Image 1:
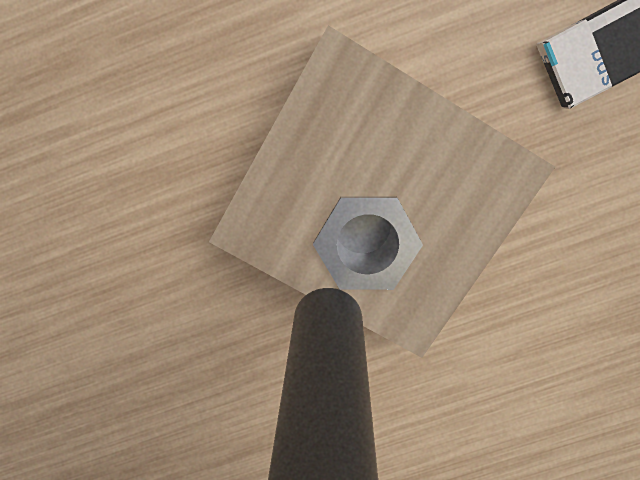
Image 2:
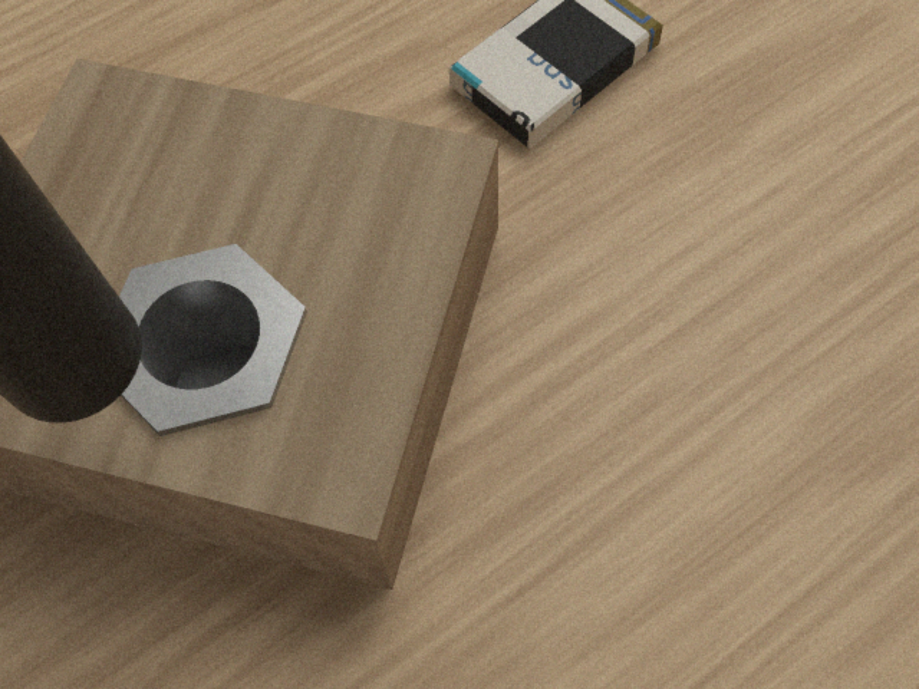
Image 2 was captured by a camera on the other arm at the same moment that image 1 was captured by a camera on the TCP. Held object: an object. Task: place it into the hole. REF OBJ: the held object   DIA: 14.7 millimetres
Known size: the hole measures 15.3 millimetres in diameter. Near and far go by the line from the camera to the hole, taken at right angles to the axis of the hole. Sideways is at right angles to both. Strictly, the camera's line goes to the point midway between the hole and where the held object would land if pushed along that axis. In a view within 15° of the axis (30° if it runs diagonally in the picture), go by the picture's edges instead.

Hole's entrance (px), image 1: (367, 244)
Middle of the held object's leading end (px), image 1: (328, 319)
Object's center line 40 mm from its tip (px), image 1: (324, 441)
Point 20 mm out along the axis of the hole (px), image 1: (375, 271)
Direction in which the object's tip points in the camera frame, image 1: [0.03, -0.32, 0.95]
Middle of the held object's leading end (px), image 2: (70, 354)
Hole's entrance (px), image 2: (198, 333)
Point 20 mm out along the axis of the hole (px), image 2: (153, 246)
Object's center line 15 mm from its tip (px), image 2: (7, 287)
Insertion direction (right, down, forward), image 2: [0.02, 0.46, 0.89]
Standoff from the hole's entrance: 20.3 mm
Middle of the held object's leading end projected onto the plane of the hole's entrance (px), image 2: (129, 431)
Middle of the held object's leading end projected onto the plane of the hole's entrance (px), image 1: (327, 286)
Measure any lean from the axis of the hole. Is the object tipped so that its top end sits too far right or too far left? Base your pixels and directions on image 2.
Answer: left
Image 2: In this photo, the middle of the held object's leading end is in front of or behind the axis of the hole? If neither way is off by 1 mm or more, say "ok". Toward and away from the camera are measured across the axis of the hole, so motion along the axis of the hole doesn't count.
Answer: In front
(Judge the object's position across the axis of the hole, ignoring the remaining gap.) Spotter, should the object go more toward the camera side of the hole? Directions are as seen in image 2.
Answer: No
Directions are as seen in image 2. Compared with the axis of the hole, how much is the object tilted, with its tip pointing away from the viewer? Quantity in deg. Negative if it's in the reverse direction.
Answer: 2
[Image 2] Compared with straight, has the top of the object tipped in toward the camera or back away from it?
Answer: It has tipped 2 degrees in toward the camera.
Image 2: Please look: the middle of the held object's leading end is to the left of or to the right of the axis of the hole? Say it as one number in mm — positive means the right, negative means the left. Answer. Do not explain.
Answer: -13.0
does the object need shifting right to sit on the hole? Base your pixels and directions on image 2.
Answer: yes
